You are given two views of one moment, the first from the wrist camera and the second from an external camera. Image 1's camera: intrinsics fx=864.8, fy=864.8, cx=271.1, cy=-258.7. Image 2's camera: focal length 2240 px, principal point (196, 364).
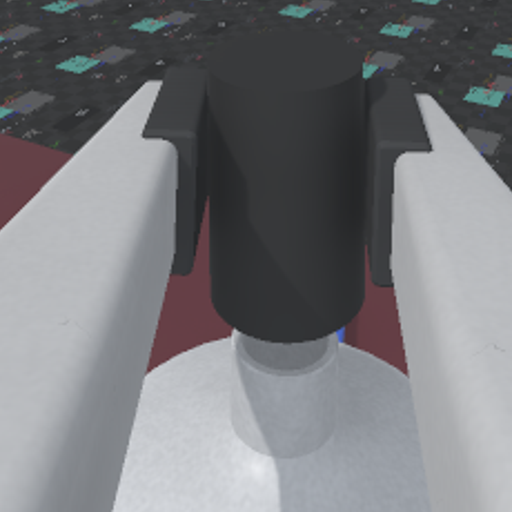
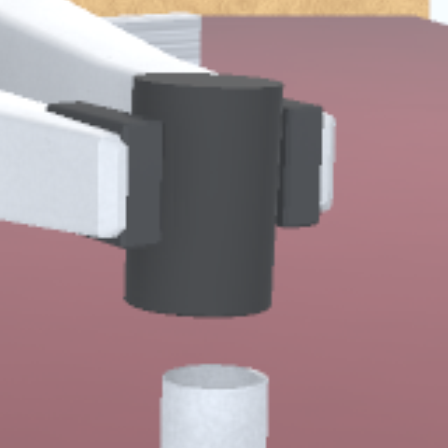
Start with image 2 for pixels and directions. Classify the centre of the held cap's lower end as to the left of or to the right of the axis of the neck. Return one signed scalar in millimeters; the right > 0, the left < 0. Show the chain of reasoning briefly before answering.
Bottom at (197, 303), neck at (215, 376)
Gap along the axis ≈ 8.8 mm
Pushed straight on, it lands at (196, 370)
Its miss has a component of 18.9 px to the left
Scale that way ≈ 7.86 px/mm
Offset = 18.9 / 7.86 = 2.4 mm
So: -2.4
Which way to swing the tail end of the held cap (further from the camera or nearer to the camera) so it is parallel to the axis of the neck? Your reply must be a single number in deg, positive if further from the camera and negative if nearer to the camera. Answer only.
-1
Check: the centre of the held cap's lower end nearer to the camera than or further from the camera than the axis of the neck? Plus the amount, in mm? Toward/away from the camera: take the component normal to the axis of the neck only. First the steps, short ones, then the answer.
Image 2: bottom at (197, 303), neck at (215, 376)
Image 1: bottom at (287, 289), neck at (285, 337)
Let g be the gap along the axis, d the offset away from image 2's camera, and s the offset to the right in image 2
s ≈ -2.4 mm
In image 2 it looks 9.2 mm out along the axis: 0.97 g + 0.24 d = 9.2
In image 1 it looks 4.8 mm out along the axis: 0.81 g - 0.47 d + 0.35 s = 4.8
Solving: g = 8.7 mm, d = 3.0 mm
So: 3.0 mm further
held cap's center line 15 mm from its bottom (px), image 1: (286, 167)
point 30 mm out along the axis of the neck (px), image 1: (291, 102)
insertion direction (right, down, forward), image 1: [-0.02, 1.00, 0.03]
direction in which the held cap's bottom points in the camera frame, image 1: [0.01, 1.00, 0.03]
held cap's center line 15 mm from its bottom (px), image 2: (203, 186)
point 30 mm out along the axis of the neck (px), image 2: (219, 140)
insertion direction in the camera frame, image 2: [-0.02, 0.97, 0.24]
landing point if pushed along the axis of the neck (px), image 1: (285, 360)
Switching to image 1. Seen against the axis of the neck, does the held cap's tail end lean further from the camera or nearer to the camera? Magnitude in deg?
0°
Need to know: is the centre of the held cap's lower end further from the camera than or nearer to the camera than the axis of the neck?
nearer
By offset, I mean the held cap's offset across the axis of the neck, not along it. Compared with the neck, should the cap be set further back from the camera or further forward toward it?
Further back
